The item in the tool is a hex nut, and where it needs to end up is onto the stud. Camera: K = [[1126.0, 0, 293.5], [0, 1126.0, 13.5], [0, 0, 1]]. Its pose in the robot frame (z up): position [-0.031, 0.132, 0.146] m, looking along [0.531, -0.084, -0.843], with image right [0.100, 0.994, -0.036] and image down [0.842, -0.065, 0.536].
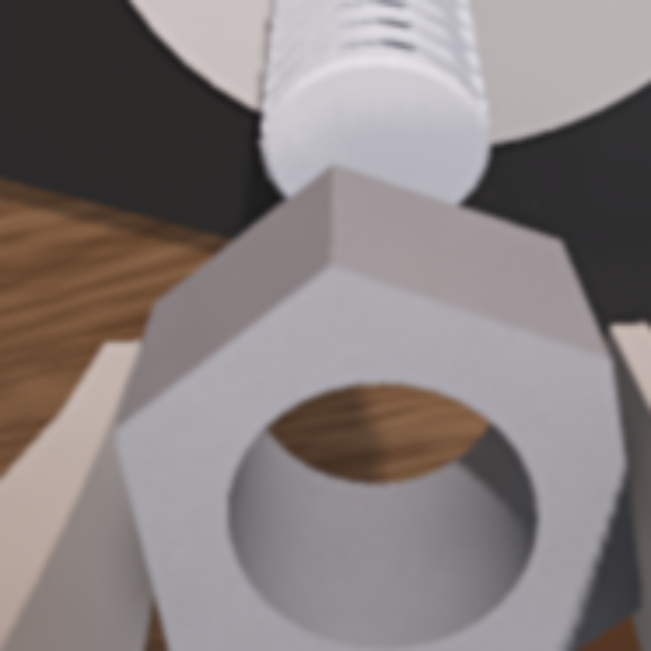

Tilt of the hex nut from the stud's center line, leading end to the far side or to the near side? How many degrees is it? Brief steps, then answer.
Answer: If it were straight, the hex nut would be seen about 50° from end-on
It's seen about 32° from end-on
Its tail end leans 50 - 32 = 18° to the near side, so its leading end points to the far side
Answer: far side, 18°
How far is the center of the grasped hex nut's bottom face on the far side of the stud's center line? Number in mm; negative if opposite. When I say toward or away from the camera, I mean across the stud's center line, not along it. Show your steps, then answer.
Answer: Leading end at (374, 374), stud at (375, 152)
Gap along the axis ≈ 13.5 mm
Pushed straight on, it lands at (370, 253)
Its miss has a component of 100.9 px to the far side
Scale that way ≈ 8.63 px/mm
Offset = 100.9 / 8.63 = 11.7 mm
Answer: 11.7
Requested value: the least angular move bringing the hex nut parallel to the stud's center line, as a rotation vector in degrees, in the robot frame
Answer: [1, 18, 0]
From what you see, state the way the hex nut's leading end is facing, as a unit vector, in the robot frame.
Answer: [0.31, -0.02, -0.95]
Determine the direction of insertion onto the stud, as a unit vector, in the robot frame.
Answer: [0.00, 0.00, -1.00]
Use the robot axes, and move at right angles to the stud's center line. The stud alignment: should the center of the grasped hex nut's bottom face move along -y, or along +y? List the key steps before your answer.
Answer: Move right ≈ 0.7 mm, along [0.04, 1.00, 0.00]
Move to the far side ≈ -11.7 mm, along [1.00, -0.04, 0.00]
y: 0.7 × 1.0 + -11.7 × -0.04 = 1.2 mm
Answer: +y
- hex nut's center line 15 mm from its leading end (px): (380, 499)
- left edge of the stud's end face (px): (269, 155)
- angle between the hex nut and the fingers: 0°
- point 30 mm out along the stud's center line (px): (387, 461)
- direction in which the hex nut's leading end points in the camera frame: [0.04, -0.25, 0.97]
